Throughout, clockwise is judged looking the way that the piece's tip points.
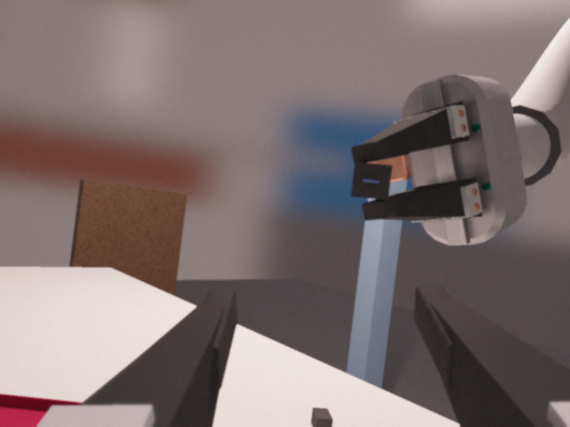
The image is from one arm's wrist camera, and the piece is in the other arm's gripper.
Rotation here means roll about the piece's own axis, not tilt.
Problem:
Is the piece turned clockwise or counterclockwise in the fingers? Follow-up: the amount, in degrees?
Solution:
17 degrees counterclockwise
